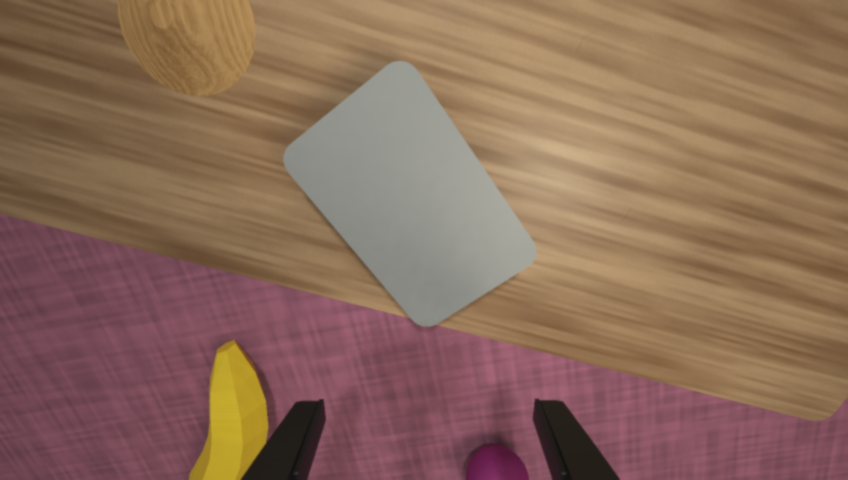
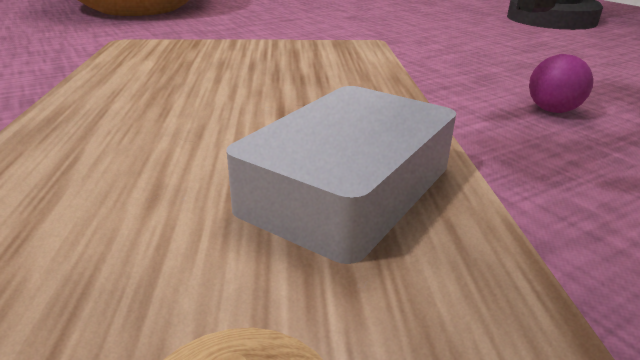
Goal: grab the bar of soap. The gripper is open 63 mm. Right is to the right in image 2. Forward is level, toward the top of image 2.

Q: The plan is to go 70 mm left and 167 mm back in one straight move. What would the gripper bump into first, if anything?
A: Nothing
